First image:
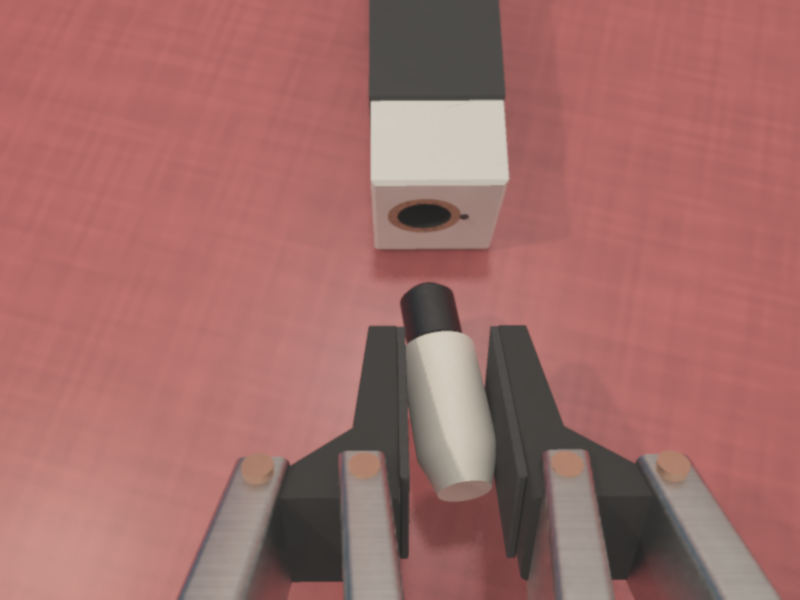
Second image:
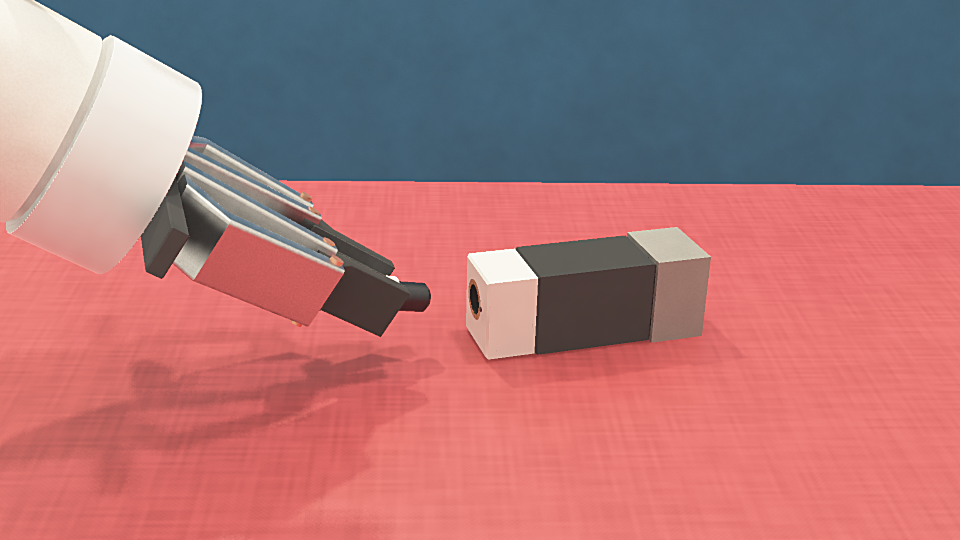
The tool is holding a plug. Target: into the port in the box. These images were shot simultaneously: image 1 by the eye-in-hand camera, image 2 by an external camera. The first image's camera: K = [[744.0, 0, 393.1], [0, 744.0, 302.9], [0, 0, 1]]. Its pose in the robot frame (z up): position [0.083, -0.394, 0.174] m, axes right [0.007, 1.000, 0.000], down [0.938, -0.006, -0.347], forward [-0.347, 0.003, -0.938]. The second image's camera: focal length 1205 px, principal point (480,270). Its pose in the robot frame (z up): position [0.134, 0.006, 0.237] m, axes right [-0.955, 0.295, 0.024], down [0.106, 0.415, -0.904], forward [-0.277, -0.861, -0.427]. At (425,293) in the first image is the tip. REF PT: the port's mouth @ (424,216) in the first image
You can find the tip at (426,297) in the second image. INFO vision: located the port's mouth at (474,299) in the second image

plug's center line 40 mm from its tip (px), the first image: (462,480)
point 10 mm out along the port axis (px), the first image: (425,258)
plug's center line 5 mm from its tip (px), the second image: (414,296)
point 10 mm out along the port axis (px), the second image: (449,302)
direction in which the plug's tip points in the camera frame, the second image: [0.87, 0.07, 0.48]
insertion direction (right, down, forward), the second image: [0.96, -0.11, 0.28]
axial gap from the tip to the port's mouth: 19.0 mm
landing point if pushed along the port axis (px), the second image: (474,292)
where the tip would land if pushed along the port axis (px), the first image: (423,209)
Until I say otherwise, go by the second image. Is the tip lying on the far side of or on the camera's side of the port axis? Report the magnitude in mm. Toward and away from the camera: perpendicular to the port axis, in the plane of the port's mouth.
camera's side, 1.2 mm
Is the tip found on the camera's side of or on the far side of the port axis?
camera's side
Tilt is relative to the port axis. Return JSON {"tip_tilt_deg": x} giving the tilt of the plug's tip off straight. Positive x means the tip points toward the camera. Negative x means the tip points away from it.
{"tip_tilt_deg": -13}
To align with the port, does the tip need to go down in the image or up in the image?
down
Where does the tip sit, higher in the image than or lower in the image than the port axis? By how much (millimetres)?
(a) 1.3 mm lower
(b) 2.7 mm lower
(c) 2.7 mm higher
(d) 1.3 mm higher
c
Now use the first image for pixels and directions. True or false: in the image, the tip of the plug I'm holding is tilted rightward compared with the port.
False
